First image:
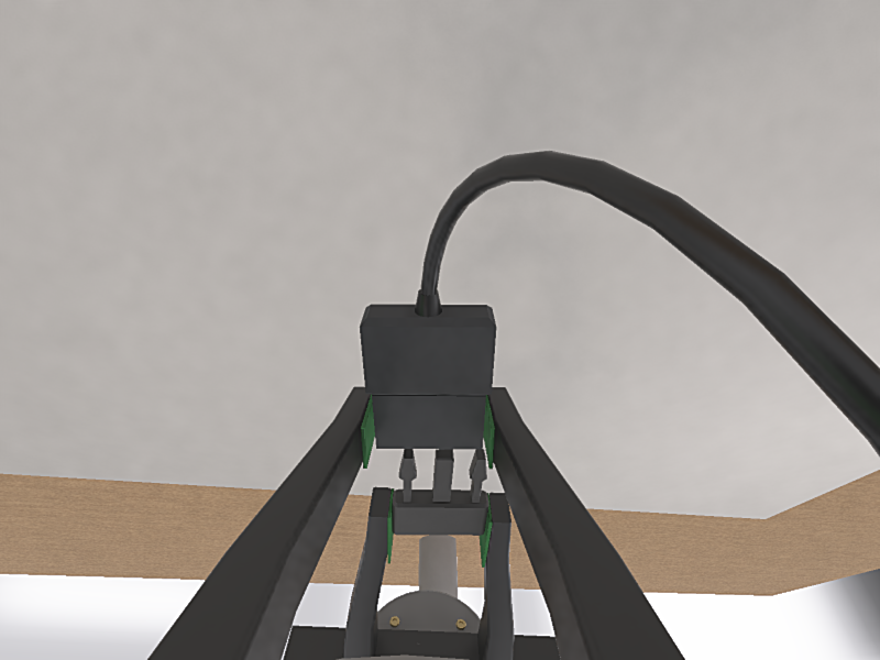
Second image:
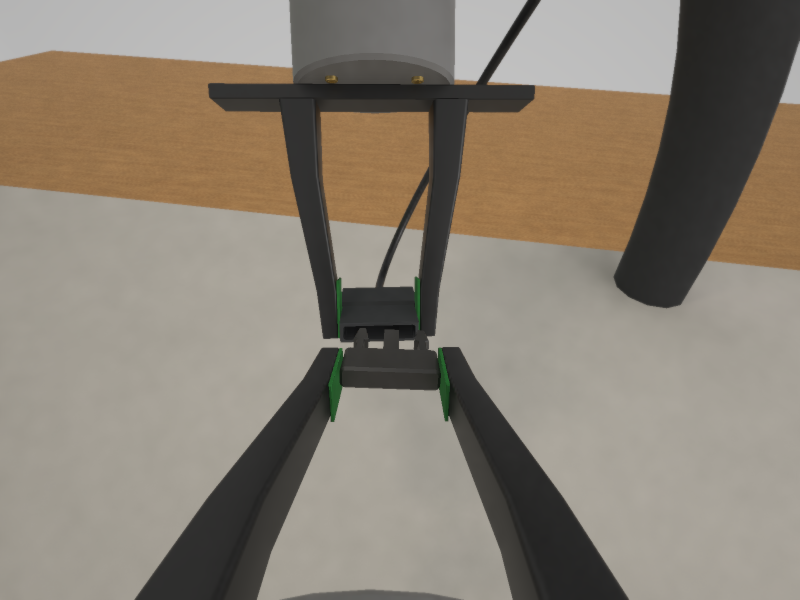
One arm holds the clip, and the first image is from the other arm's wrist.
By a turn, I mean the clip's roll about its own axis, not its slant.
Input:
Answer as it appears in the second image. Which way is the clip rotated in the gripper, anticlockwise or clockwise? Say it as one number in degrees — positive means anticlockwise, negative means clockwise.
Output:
-3

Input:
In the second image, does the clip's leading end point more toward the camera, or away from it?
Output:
away
